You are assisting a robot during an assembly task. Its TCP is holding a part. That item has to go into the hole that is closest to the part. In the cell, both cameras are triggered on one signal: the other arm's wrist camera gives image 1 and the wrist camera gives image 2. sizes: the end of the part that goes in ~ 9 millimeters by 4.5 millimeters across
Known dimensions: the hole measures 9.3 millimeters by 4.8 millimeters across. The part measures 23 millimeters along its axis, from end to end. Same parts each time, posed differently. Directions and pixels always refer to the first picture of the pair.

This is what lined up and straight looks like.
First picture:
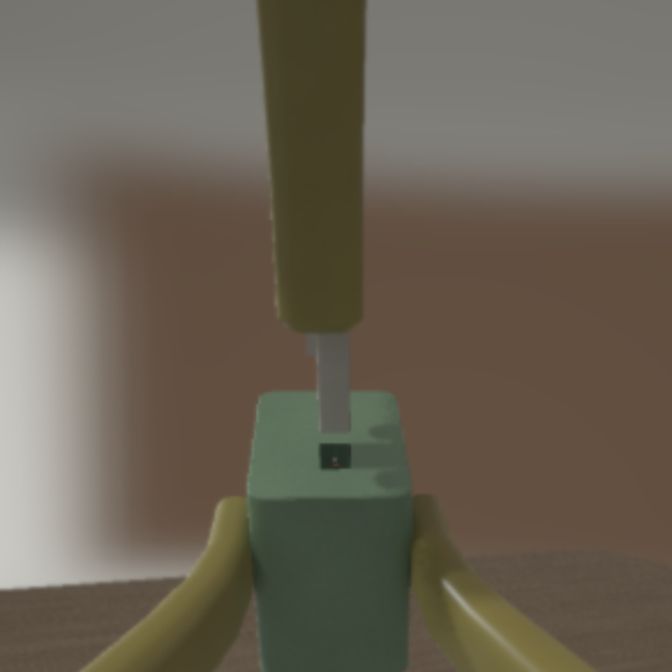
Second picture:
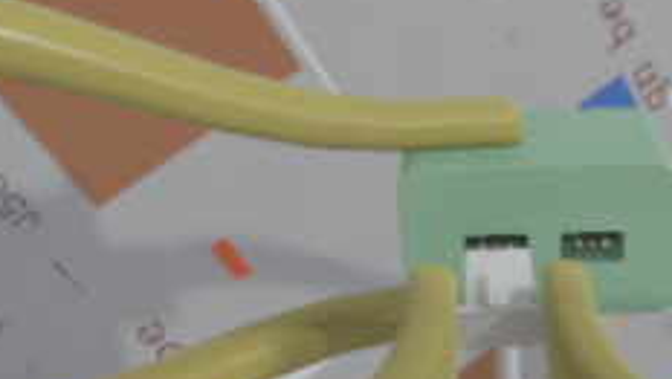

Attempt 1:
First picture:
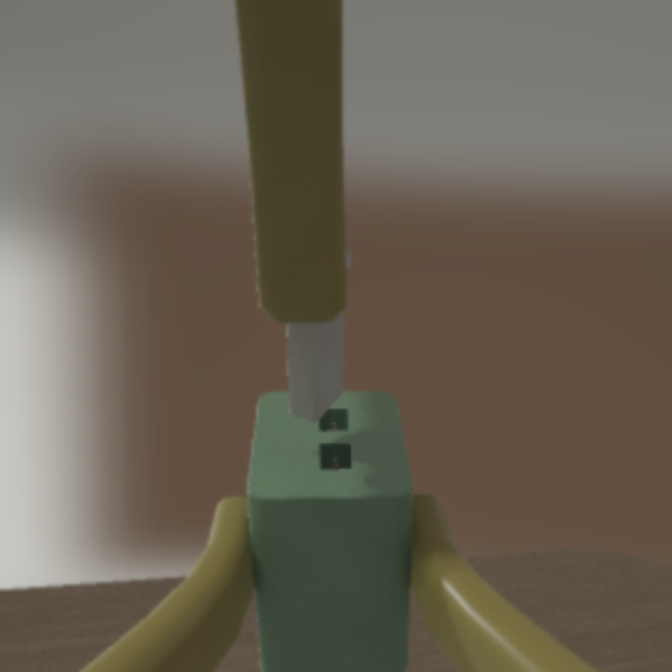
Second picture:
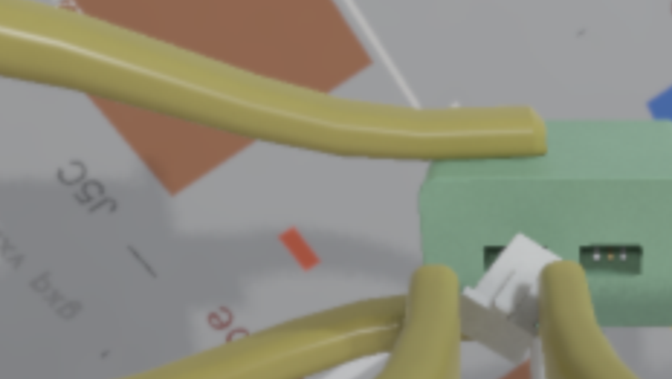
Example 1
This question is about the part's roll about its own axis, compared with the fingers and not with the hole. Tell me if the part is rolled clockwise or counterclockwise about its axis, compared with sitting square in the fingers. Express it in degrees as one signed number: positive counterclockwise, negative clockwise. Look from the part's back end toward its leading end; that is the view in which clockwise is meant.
-29

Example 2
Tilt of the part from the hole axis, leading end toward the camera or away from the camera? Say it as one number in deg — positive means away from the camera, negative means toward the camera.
14

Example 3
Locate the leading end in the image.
(316, 404)

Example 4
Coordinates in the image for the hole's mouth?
(335, 455)

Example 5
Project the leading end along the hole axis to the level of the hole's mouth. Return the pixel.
(317, 445)

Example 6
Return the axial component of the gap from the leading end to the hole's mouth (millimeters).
7 mm

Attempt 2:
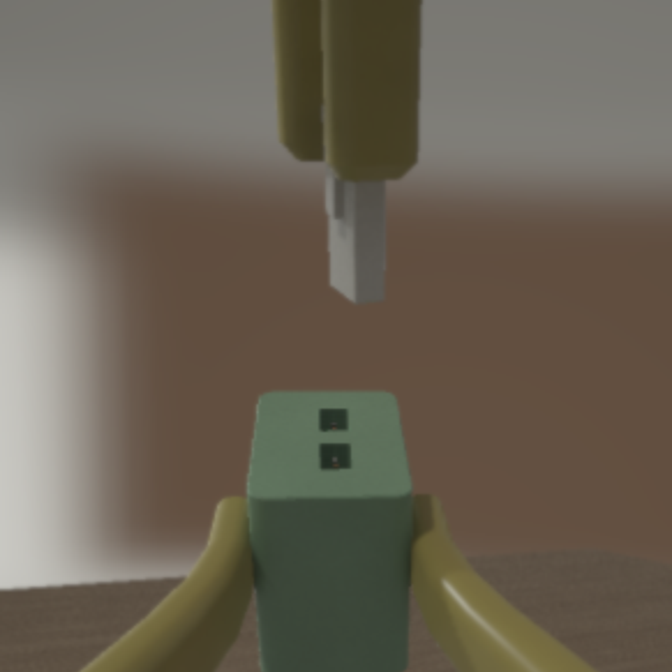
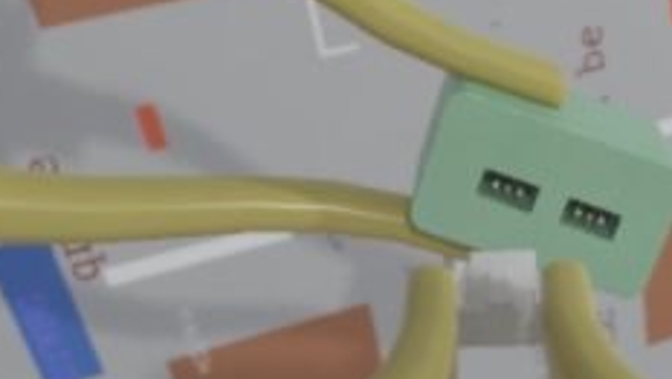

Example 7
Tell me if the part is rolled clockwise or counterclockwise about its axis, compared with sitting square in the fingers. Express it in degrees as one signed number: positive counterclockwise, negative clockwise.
0

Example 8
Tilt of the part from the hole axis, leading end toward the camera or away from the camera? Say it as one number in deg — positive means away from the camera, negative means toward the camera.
2

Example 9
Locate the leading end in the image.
(357, 293)

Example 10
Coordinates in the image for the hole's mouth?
(335, 455)

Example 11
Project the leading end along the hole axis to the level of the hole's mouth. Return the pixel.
(358, 455)

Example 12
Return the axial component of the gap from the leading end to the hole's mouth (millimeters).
24 mm

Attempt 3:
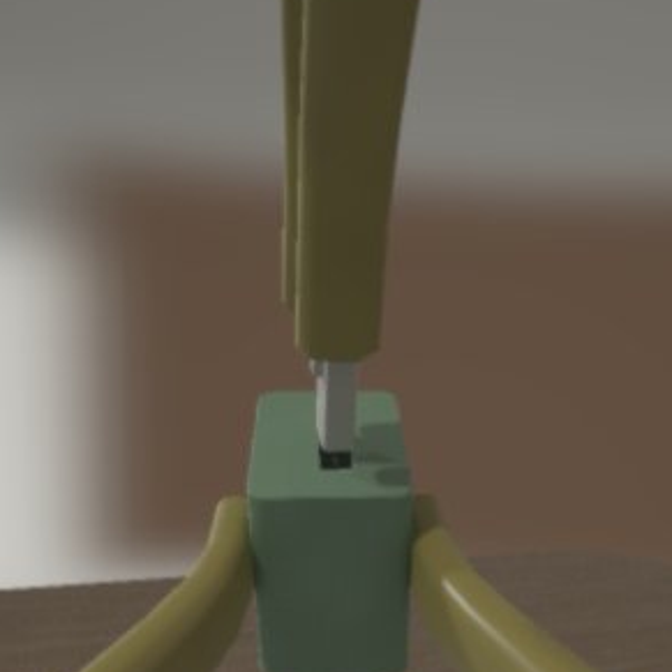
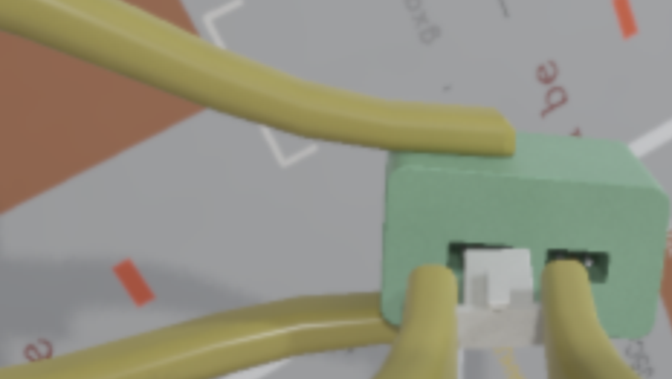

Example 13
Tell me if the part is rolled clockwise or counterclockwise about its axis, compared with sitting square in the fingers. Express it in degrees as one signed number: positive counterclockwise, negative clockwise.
0

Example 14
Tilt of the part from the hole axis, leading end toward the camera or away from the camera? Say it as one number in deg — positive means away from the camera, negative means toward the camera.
3

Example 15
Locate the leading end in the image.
(334, 438)

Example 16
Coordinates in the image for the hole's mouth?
(335, 455)

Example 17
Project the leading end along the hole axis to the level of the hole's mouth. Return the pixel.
(334, 449)

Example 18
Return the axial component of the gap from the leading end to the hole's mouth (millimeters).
2 mm

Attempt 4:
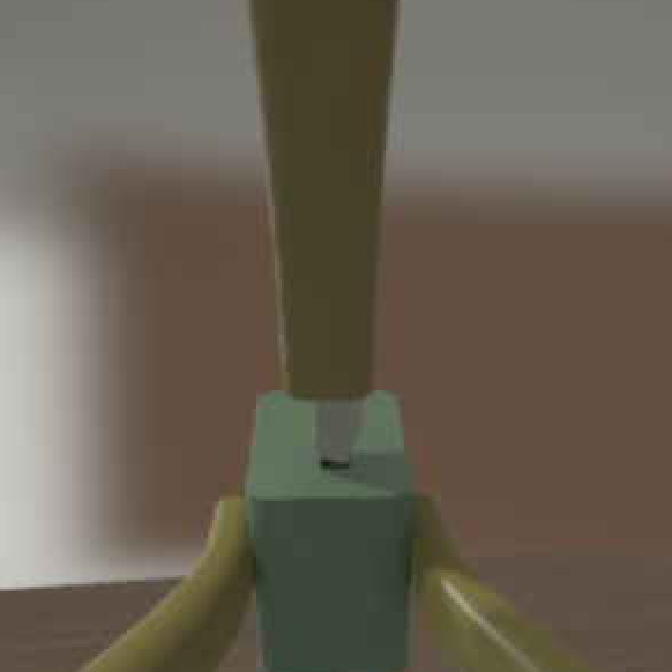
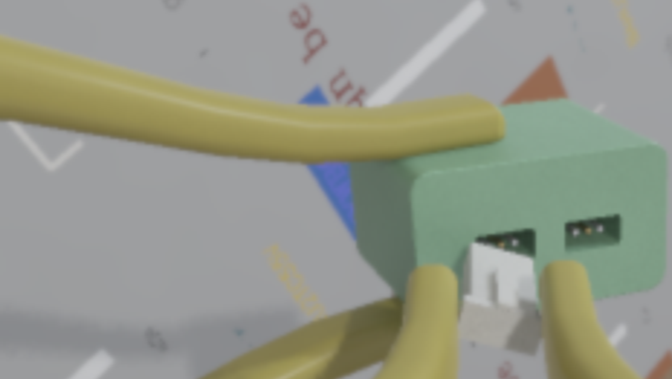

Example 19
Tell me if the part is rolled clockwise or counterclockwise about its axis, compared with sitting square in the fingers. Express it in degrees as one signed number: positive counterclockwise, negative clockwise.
-18

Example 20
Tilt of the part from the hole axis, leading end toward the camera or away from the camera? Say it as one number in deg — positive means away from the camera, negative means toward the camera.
21

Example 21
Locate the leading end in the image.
(340, 440)

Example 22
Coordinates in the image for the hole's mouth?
(335, 455)

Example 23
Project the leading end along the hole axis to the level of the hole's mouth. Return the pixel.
(340, 463)

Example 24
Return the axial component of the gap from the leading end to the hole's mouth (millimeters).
4 mm

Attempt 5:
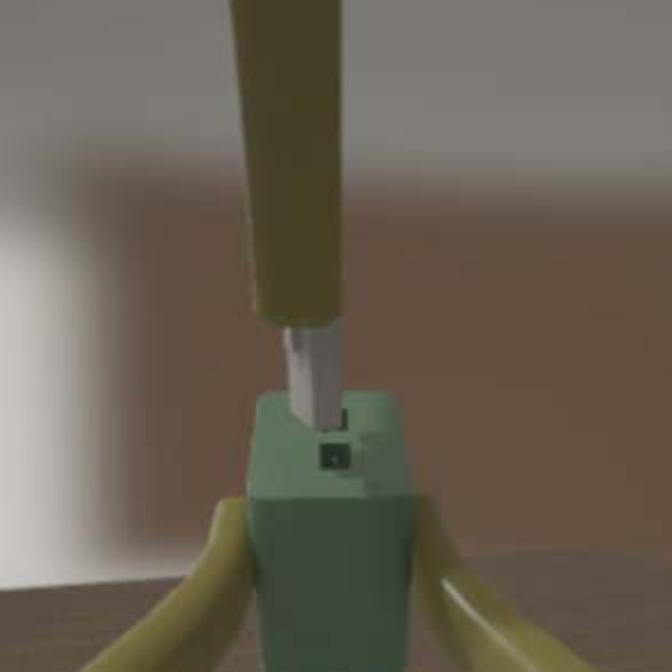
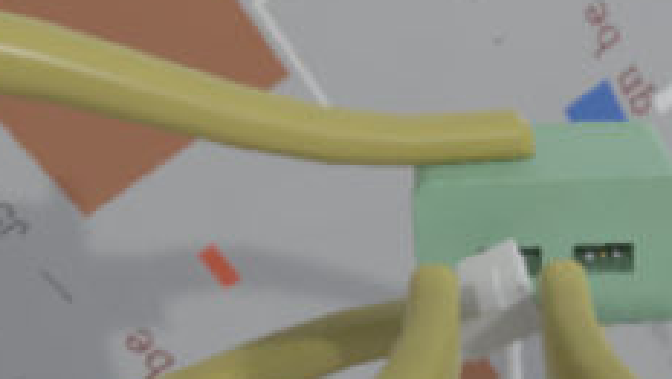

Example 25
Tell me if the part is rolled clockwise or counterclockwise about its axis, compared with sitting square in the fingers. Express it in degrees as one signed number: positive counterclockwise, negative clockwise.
23

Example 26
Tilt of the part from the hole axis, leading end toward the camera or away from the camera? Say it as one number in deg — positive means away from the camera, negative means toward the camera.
-2

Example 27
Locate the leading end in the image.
(316, 419)

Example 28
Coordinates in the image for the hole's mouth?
(335, 455)

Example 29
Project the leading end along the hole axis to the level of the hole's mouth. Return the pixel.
(317, 464)

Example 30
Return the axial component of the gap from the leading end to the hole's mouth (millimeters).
7 mm
